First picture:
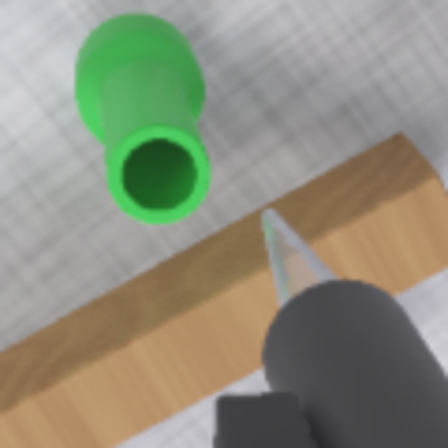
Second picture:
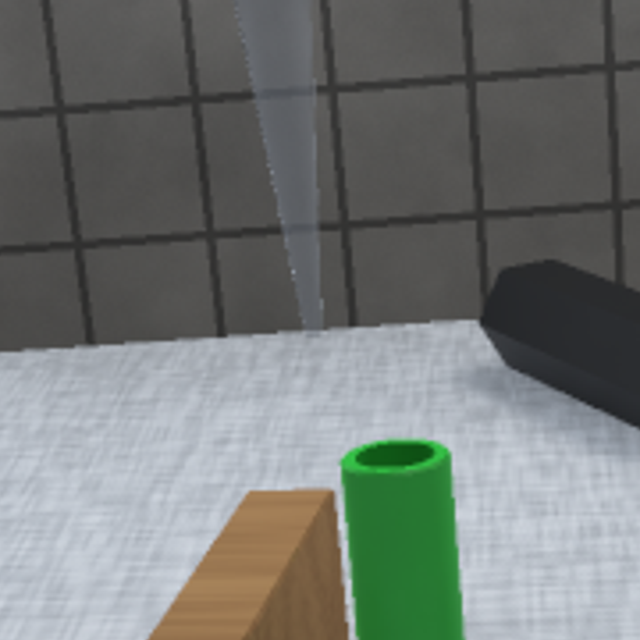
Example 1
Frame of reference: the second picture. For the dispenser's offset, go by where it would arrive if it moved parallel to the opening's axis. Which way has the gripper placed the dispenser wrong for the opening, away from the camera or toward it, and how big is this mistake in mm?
Toward the camera, 9 mm.

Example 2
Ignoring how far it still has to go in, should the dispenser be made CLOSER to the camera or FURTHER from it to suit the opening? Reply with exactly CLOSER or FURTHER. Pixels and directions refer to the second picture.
FURTHER

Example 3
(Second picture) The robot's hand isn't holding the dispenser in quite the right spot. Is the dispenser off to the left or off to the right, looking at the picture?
It's off to the left.

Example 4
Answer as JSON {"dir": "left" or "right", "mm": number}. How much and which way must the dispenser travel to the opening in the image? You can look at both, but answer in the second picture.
{"dir": "right", "mm": 8}
